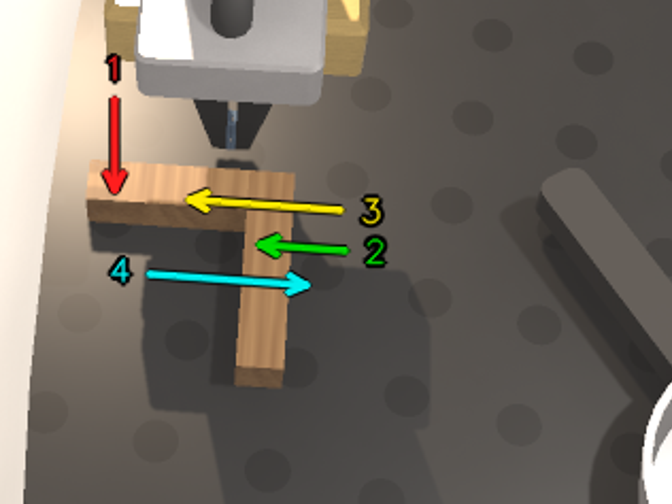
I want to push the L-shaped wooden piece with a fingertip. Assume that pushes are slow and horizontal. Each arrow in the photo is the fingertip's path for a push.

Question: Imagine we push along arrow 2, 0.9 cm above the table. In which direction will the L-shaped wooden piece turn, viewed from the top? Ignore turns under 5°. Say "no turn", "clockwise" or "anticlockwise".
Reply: no turn
